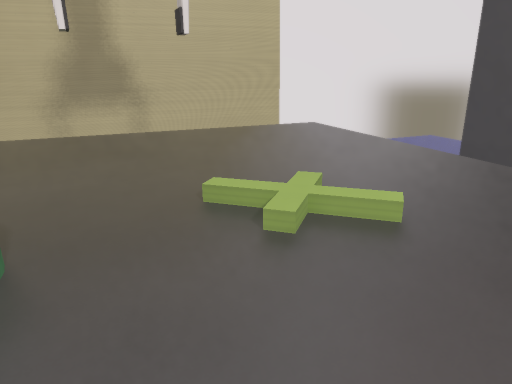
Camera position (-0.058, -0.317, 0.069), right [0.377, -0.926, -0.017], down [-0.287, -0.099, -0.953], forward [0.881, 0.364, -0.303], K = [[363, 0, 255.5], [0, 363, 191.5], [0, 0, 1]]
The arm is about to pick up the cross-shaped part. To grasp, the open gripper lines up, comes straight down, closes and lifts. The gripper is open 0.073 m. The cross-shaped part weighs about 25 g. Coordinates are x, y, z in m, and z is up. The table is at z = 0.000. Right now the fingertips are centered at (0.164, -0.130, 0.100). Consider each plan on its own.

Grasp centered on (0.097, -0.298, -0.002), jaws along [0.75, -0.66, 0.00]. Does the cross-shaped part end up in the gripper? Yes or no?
No

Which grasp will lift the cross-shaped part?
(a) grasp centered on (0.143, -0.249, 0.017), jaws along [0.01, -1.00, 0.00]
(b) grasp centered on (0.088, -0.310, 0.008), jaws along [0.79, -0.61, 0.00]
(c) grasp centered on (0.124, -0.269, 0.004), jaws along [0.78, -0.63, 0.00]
(c)

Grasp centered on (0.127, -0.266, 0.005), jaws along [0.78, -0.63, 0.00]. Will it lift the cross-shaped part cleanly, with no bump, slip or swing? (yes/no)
yes
